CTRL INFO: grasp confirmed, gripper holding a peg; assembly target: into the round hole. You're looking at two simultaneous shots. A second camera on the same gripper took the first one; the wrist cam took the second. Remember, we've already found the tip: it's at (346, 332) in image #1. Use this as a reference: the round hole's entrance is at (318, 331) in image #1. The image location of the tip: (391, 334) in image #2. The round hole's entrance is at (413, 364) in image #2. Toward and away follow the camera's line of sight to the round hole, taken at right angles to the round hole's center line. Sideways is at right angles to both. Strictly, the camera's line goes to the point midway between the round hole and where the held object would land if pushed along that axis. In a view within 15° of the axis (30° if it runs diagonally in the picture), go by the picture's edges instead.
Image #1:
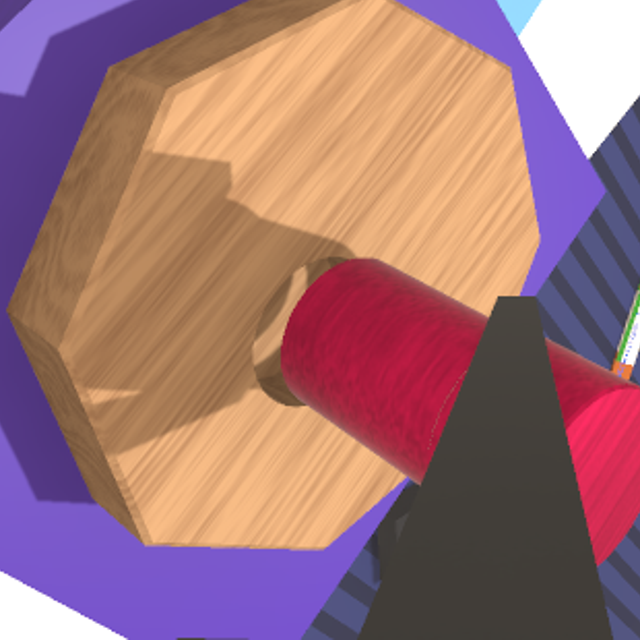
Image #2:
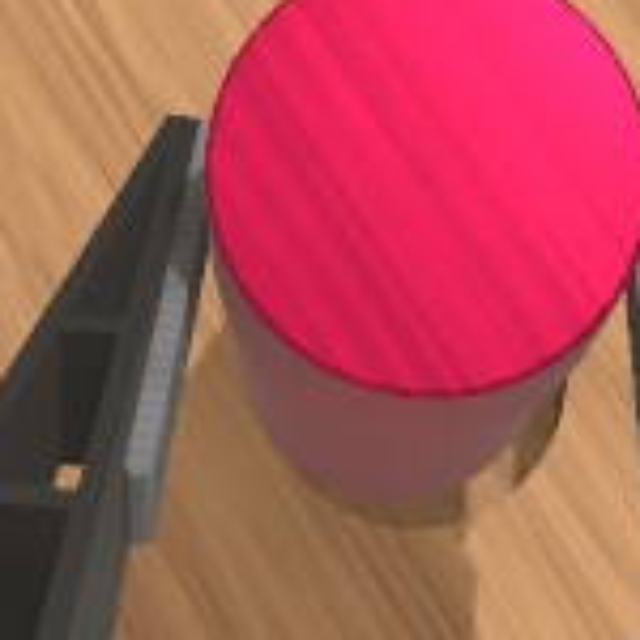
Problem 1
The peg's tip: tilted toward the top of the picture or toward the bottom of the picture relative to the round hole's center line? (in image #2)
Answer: up
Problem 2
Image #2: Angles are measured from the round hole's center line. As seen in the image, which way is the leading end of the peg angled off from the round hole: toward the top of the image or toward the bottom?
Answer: top
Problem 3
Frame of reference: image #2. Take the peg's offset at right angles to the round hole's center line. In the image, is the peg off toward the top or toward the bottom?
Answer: Top
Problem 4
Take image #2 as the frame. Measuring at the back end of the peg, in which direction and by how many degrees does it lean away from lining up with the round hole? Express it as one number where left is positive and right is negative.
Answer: -2°
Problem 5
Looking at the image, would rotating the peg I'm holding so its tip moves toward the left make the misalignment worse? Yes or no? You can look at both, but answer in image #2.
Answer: Yes
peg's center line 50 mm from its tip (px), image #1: (550, 457)
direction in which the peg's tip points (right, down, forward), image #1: [-0.70, -0.25, 0.67]
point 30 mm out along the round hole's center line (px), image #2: (423, 284)
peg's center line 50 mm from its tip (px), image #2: (422, 196)
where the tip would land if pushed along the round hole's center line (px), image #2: (390, 352)
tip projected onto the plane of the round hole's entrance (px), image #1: (322, 319)
